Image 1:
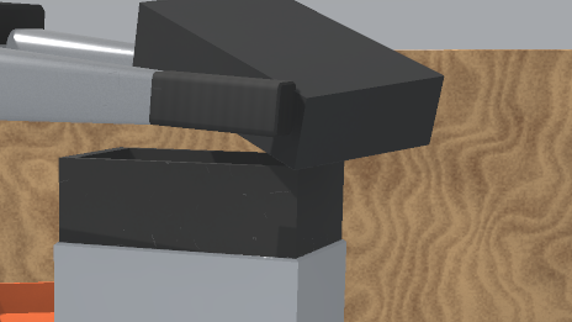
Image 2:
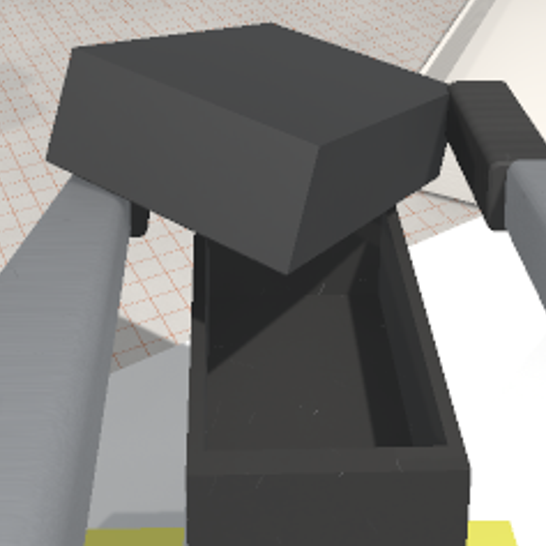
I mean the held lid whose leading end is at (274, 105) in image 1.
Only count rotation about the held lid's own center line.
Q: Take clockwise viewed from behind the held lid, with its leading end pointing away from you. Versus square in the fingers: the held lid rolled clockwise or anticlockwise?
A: Clockwise

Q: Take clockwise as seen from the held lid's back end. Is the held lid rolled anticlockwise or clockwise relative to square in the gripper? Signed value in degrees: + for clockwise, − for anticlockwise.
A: 30

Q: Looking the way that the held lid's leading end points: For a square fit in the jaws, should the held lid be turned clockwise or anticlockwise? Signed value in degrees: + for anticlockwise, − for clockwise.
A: 30

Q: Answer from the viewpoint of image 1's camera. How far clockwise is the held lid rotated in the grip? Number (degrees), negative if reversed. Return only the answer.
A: 30
